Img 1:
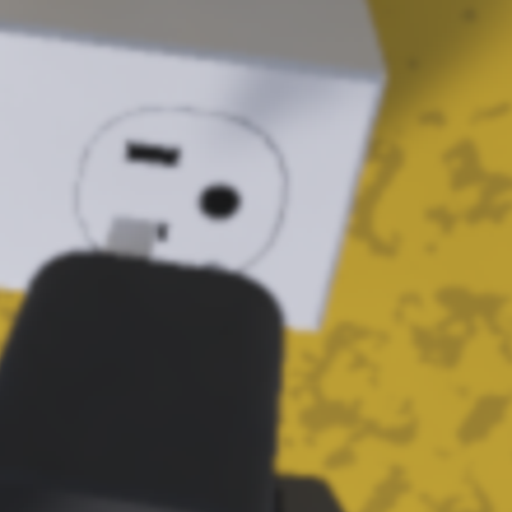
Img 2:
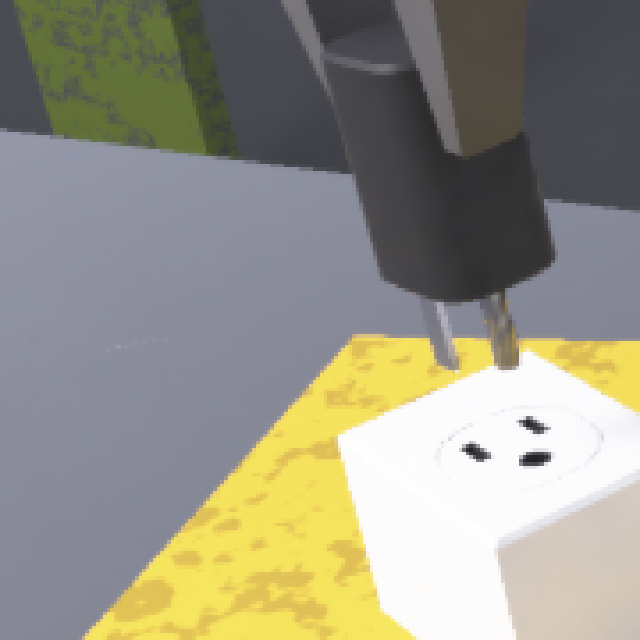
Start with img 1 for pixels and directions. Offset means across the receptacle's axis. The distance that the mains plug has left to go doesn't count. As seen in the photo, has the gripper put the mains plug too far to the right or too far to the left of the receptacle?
It has put it too far to the left.
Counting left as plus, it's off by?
1.1 mm
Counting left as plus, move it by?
-1.1 mm
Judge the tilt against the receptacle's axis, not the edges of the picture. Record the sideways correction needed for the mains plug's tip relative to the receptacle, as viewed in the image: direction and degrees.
Left, 5°
